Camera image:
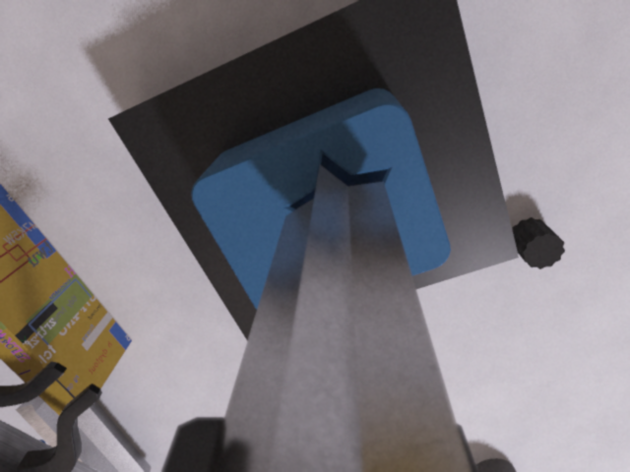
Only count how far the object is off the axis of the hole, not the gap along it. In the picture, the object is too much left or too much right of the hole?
Too much left
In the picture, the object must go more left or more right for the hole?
More right
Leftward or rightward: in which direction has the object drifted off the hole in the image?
Leftward
